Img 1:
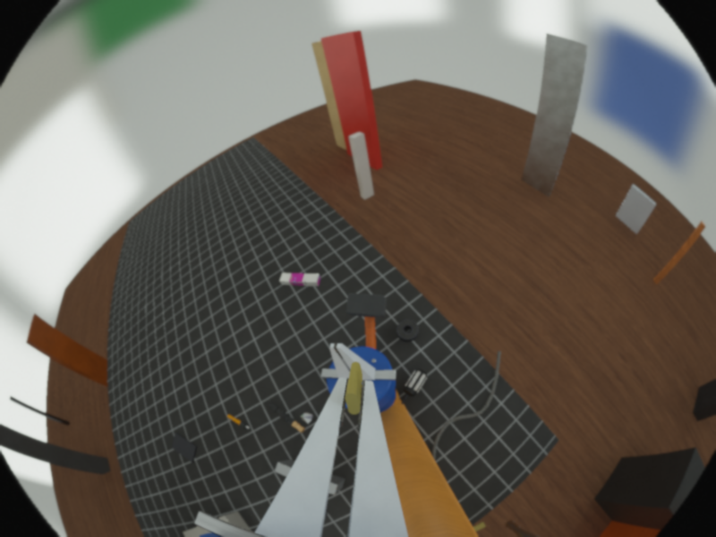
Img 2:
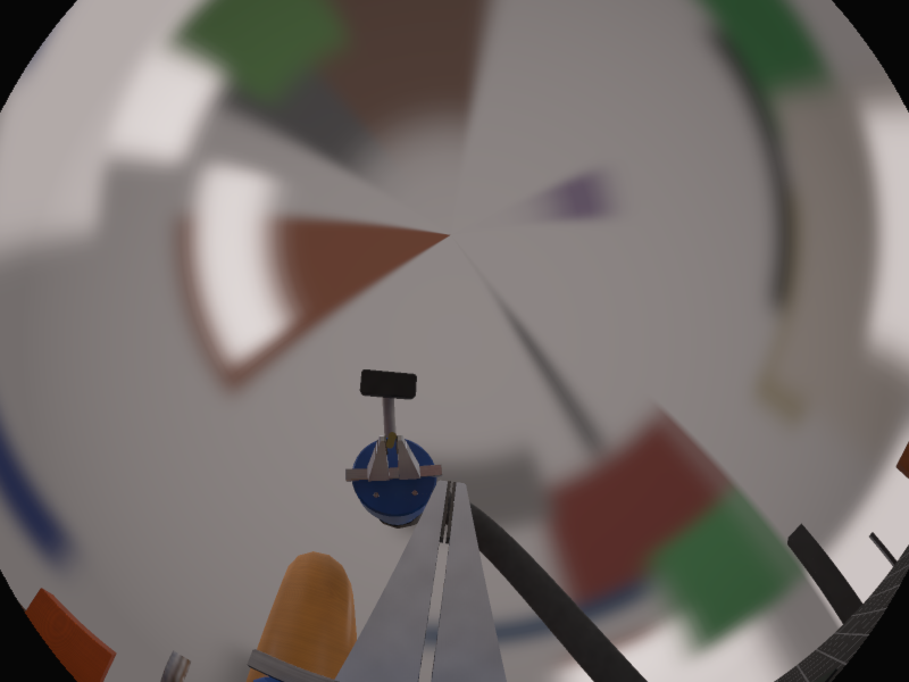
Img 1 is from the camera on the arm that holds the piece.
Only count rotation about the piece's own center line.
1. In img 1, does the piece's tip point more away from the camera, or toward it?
Away
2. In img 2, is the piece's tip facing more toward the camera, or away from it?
Toward
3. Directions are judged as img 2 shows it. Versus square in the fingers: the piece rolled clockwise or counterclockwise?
Clockwise
